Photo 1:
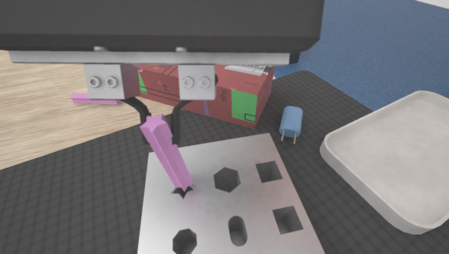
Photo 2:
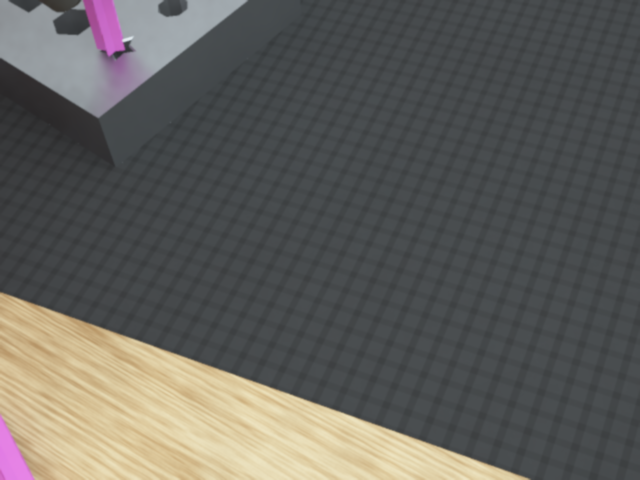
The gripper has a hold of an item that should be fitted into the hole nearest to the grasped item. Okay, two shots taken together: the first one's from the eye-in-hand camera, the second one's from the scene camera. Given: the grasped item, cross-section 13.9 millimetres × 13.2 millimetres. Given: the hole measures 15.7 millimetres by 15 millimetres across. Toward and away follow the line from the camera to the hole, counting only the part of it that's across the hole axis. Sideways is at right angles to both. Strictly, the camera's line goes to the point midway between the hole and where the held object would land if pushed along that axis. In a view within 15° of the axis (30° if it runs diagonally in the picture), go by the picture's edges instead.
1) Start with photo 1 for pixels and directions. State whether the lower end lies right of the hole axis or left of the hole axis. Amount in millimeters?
Right, 2.3 mm
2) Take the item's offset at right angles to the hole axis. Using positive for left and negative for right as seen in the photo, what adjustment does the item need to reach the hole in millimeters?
+2.3 mm
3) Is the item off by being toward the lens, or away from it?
Away from the lens, 2.0 mm.
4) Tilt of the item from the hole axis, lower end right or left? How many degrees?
Right, 3 degrees
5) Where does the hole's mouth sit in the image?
(182, 187)
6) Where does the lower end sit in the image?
(184, 183)
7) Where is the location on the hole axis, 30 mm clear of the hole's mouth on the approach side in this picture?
(173, 165)
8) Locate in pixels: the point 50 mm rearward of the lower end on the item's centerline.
(163, 140)
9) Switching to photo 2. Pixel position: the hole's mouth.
(119, 47)
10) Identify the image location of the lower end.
(112, 46)
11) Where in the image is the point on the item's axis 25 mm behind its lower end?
(100, 6)
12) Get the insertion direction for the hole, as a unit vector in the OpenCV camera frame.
[0.08, 0.61, 0.78]
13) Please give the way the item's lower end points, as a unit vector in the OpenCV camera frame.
[0.04, 0.58, 0.81]
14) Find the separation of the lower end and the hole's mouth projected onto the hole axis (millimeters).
1.7 mm
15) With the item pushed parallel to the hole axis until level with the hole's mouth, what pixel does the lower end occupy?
(112, 48)
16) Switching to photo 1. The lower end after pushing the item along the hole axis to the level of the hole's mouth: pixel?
(184, 184)
